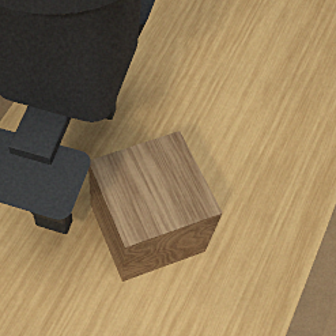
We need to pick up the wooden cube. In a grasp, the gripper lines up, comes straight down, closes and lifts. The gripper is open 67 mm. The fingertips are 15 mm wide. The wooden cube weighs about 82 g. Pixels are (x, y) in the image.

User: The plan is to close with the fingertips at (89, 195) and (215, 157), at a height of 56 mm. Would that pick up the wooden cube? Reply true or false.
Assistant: false
